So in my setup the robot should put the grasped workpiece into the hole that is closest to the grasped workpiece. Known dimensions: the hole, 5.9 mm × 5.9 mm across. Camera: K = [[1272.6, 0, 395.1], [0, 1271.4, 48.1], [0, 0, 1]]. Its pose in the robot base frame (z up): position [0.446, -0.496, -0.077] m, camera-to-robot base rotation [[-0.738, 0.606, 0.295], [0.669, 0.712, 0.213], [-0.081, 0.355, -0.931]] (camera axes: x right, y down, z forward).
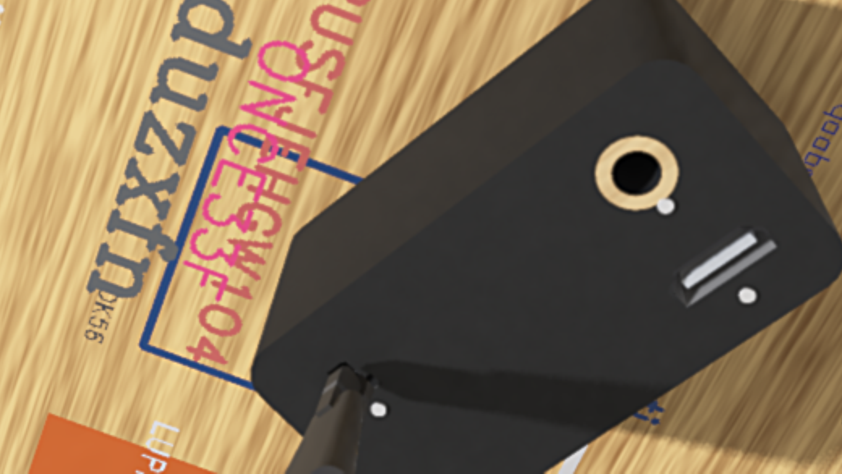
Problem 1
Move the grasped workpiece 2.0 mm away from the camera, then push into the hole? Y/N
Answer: No. Tilt the grasped workpiece's rear end 4.4° right and 4.6° away from the camera, pivoting on its tip. Then make that move, and push it straight in.
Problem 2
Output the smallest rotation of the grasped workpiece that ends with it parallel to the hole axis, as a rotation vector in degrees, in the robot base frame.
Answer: [-6, 1, 0]
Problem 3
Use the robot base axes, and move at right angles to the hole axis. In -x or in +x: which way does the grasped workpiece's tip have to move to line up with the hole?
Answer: +x
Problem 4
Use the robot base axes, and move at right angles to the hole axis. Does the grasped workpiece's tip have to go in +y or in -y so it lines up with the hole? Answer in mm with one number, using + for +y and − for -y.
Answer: 1.2
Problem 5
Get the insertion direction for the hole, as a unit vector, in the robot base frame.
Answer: [0.00, 0.00, -1.00]
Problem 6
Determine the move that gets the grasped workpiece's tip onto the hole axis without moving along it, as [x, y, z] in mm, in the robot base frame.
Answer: [1.6, 1.2, 0.0]
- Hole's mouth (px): [350, 381]
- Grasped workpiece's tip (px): [351, 375]
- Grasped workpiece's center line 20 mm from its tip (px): [323, 458]
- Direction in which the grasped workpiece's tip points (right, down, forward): [0.14, -0.27, 0.95]
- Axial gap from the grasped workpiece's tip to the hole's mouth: 1.4 mm
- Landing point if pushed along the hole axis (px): [352, 369]
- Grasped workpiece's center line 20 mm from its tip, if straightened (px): [333, 471]
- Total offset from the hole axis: 2.0 mm
